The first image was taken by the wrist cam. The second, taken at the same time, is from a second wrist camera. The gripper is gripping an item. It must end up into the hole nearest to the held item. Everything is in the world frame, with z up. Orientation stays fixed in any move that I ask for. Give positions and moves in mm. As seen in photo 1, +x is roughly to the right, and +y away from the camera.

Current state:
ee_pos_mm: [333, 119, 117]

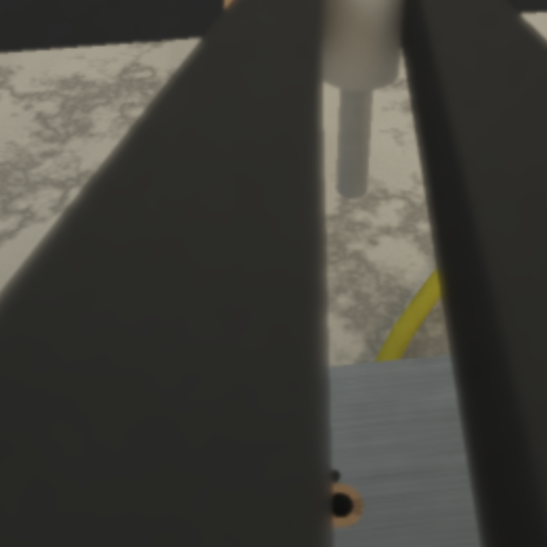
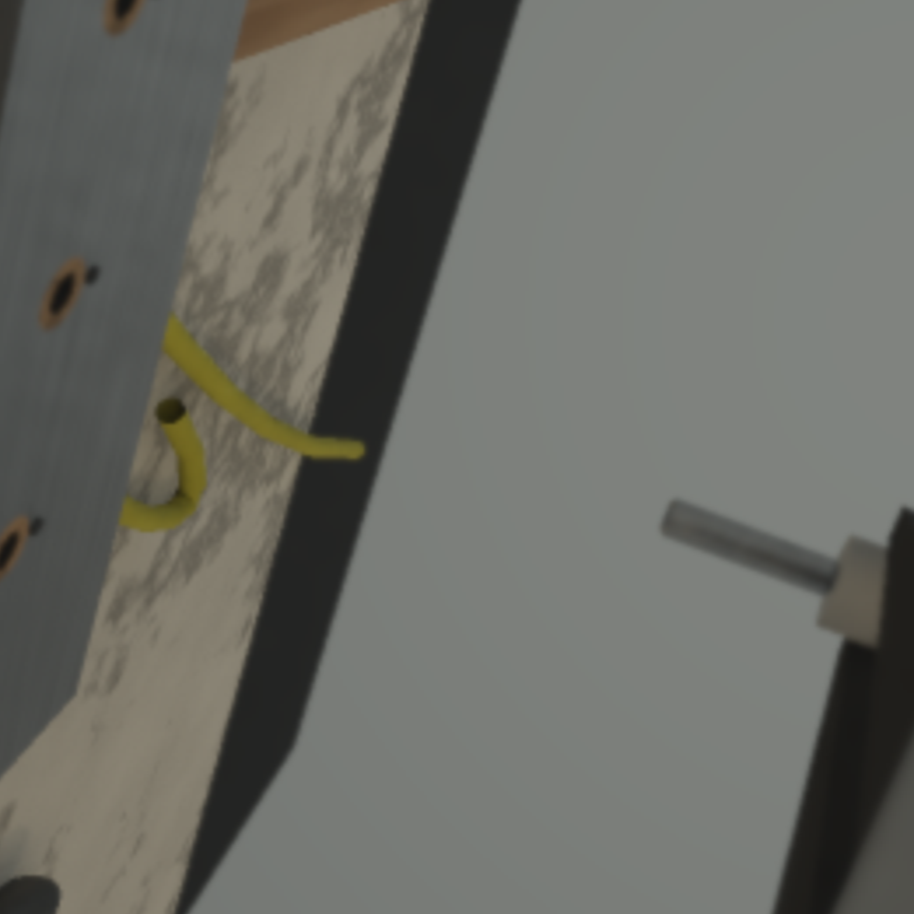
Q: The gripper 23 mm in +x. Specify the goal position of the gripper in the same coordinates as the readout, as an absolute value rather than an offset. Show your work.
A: Now at [333, 119, 117]
Move by [23, 0, 0]
x: 333 + 23 = 356
y: 119 + 0 = 119
z: 117 + 0 = 117
=> [356, 119, 117]
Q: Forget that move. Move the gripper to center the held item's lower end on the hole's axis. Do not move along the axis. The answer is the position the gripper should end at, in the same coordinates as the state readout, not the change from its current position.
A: [333, 119, 117]
